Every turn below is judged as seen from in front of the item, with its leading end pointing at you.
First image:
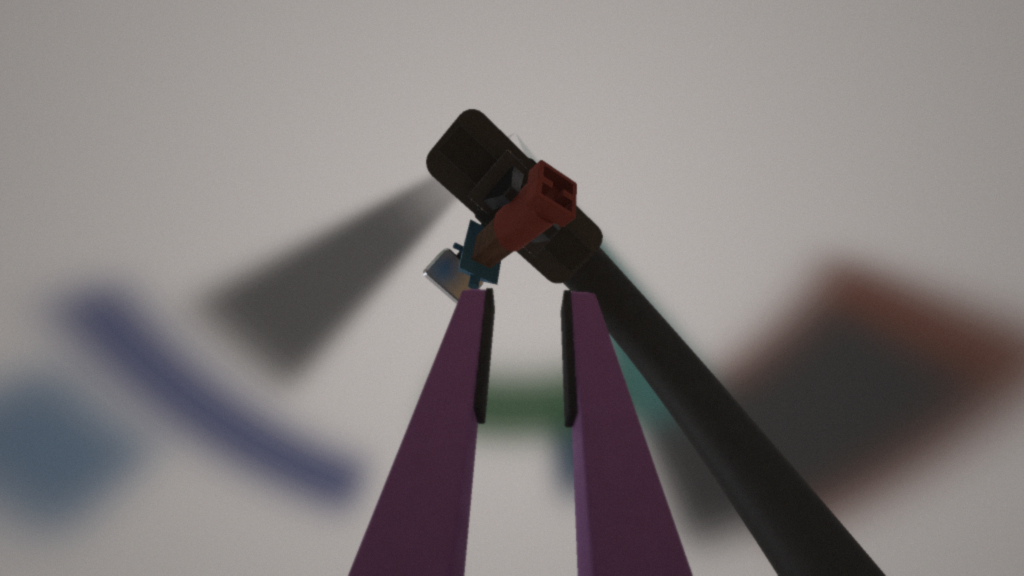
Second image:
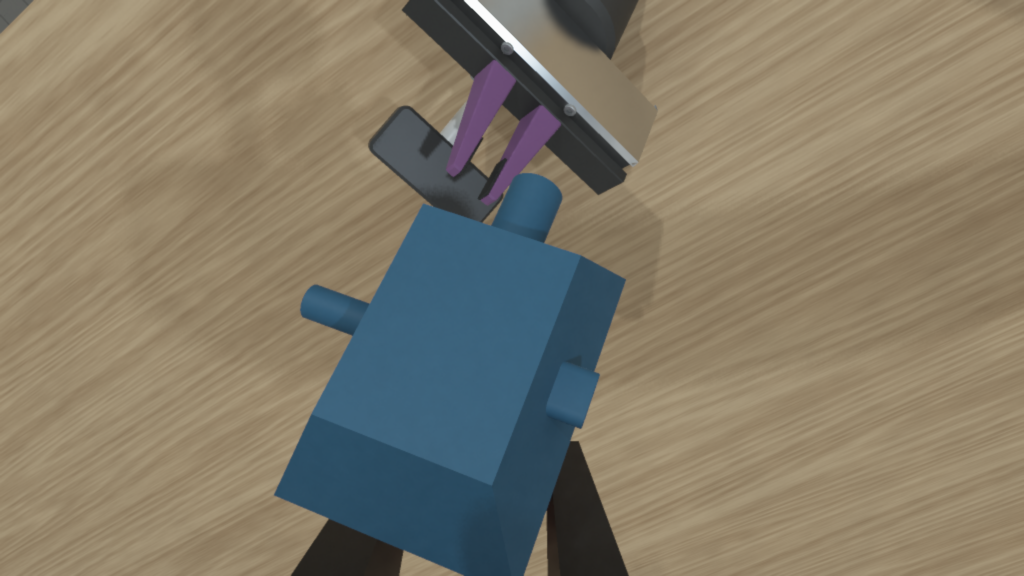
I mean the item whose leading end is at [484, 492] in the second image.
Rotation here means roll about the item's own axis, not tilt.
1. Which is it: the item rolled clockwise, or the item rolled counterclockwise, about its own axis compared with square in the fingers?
counterclockwise

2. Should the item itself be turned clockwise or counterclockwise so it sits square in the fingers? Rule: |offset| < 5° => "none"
clockwise

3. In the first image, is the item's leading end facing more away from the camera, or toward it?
toward
